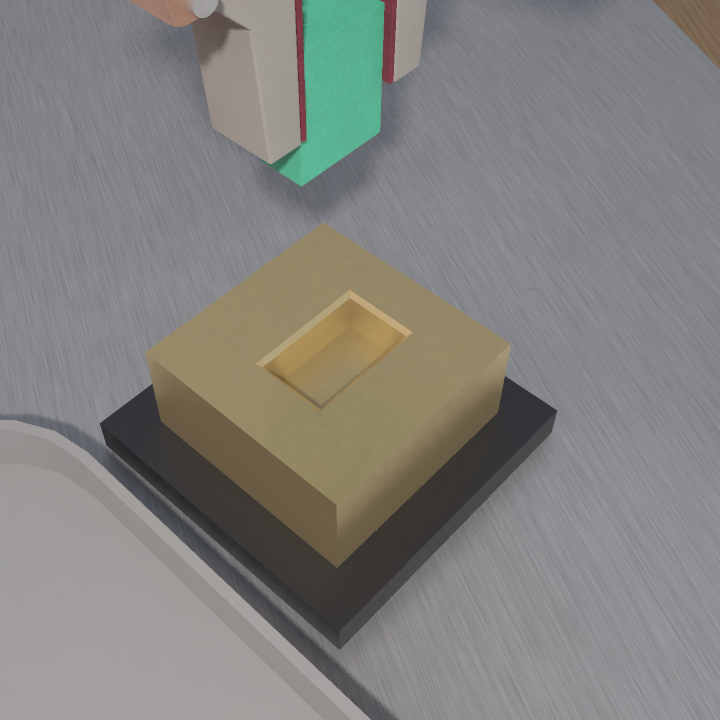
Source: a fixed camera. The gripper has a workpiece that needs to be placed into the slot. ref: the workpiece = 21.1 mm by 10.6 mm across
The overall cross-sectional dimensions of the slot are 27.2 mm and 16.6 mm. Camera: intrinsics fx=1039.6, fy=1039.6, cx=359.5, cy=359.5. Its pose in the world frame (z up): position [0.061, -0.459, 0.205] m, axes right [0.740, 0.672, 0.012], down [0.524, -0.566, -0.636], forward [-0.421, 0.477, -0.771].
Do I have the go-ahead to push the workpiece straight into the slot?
Not yet. Shift the workpiece 2.3 mm to the right and 9.3 mm toward the viewer. Then push it straight in.
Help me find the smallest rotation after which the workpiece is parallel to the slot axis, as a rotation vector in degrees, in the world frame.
[0, 0, 0]
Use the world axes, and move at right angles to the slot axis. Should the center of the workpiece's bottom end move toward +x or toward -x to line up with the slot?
+x
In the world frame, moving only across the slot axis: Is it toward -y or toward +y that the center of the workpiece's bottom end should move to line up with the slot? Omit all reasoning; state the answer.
-y
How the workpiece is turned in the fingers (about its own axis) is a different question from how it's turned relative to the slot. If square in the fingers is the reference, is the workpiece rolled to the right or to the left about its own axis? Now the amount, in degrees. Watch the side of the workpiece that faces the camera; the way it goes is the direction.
0.0 deg
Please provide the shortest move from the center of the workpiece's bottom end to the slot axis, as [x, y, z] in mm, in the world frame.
[8.1, -5.1, 0.0]
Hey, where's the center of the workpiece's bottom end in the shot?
(320, 146)
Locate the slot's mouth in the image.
(335, 347)
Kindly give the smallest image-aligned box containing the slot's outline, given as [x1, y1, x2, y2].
[263, 294, 406, 406]
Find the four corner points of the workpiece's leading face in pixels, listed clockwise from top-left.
(259, 160), (338, 108), (380, 132), (301, 186)
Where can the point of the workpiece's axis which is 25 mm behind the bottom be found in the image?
(318, 26)
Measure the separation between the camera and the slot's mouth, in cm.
22.4 cm
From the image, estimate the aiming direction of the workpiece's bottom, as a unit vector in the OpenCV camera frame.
[-0.01, 0.64, 0.77]
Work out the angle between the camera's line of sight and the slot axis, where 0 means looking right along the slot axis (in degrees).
40.2 deg
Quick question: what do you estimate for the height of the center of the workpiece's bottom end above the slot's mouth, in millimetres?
47.1 mm
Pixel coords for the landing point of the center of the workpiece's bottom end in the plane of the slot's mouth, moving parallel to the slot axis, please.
(324, 315)
